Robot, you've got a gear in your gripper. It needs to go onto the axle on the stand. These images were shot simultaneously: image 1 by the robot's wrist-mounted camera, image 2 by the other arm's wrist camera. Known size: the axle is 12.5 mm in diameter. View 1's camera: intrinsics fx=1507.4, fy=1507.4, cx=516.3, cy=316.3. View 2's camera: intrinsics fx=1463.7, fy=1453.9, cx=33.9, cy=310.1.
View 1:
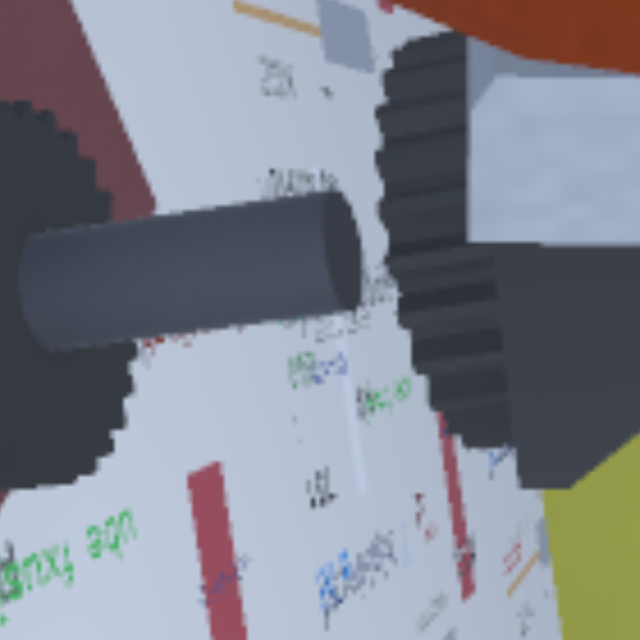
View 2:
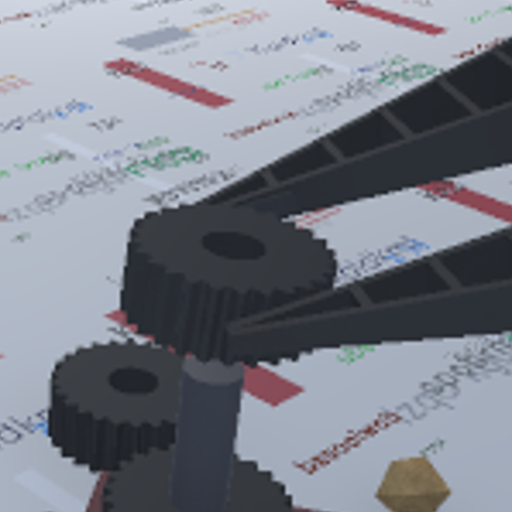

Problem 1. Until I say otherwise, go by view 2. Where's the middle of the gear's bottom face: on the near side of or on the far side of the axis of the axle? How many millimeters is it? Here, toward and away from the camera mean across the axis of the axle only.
far side, 1.7 mm
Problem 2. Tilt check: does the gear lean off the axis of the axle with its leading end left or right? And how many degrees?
left, 2.9 deg
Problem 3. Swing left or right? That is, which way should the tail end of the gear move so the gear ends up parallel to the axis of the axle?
left
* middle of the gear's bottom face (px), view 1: (450, 245)
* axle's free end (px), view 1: (344, 250)
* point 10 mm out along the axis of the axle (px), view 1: (439, 237)
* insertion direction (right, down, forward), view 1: [-0.97, 0.12, 0.20]
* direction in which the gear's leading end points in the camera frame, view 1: [-0.96, 0.15, 0.25]
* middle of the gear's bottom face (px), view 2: (220, 315)
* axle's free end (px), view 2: (214, 368)
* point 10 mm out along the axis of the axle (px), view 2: (219, 325)
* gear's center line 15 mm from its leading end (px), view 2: (233, 248)
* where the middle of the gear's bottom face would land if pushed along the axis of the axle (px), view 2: (214, 363)
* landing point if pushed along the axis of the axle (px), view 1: (341, 260)
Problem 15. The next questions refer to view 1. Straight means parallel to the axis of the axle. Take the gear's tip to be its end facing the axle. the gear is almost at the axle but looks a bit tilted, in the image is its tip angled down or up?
its tip is angled down.
